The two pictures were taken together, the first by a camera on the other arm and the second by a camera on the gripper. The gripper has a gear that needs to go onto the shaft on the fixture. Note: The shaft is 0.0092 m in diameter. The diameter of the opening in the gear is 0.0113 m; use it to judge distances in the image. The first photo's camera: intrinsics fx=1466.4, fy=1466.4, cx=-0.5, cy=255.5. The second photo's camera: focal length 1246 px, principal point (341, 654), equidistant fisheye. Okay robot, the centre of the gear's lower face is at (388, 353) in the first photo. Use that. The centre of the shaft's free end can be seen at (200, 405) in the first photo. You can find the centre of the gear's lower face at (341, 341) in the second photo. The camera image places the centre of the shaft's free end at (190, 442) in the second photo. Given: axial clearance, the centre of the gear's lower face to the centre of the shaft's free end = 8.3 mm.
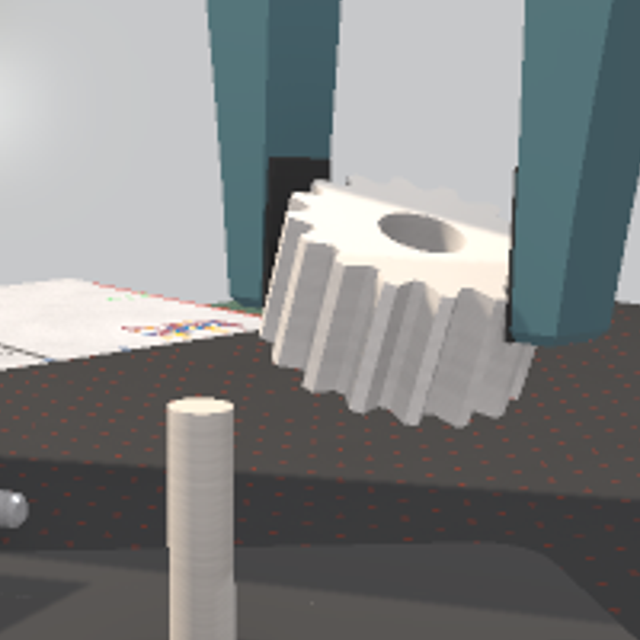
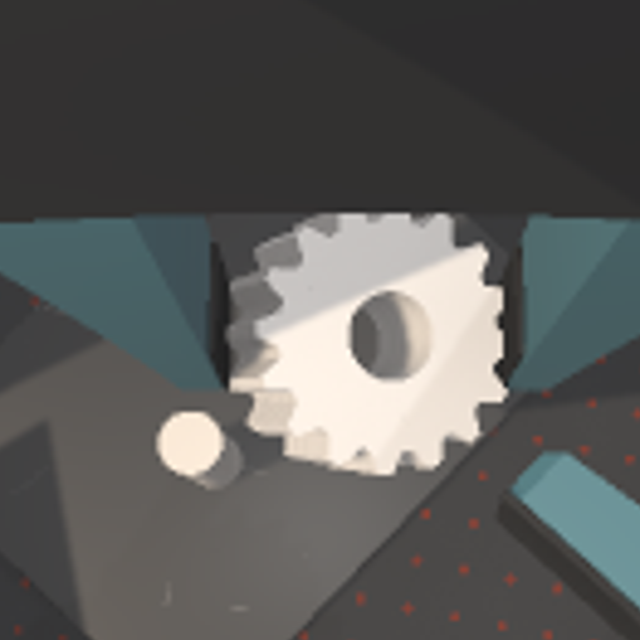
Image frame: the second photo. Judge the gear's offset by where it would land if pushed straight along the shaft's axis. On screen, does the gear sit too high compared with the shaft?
Yes
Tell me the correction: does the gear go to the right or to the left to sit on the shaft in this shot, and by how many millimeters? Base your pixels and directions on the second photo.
To the left, 21.6 millimeters
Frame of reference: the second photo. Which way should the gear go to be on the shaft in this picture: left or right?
left
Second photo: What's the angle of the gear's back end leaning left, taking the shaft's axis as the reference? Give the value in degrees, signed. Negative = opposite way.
-20
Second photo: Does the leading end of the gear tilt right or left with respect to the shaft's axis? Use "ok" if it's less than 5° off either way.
left
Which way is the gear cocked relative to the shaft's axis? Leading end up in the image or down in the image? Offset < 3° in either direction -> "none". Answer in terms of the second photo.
up
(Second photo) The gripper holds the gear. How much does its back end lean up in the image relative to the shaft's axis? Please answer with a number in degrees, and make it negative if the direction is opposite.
-7
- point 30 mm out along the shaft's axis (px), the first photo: (199, 191)
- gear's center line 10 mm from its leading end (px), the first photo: (406, 288)
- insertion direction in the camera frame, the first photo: [0.02, 0.99, 0.13]
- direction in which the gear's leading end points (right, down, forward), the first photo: [-0.12, 0.88, 0.46]
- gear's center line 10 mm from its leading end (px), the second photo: (367, 339)
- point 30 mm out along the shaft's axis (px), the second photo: (159, 419)
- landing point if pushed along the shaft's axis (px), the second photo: (341, 351)
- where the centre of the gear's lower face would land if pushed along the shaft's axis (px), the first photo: (387, 413)
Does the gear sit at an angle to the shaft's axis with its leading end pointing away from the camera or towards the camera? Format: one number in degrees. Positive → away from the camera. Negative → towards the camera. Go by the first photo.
18
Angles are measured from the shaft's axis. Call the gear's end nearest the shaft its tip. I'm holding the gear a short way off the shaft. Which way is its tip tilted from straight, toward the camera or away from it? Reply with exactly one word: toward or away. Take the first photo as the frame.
away
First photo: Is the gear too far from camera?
No
